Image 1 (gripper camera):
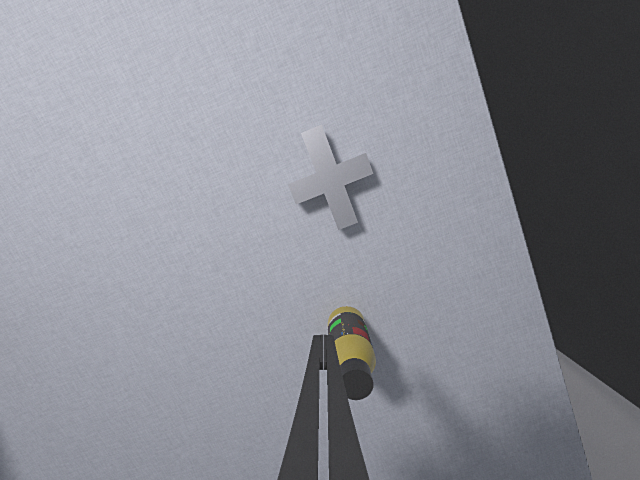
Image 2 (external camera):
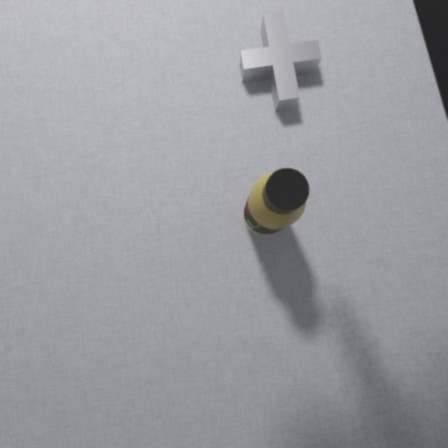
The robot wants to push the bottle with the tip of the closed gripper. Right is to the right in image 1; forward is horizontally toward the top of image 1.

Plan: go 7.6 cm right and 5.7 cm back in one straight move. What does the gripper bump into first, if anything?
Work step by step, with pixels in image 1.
Path of the gripper's tip: [323, 338] to [459, 432]
Height above the table: 17.0 cm to 17.0 cm
Nothing is in the way.
Answer: Nothing
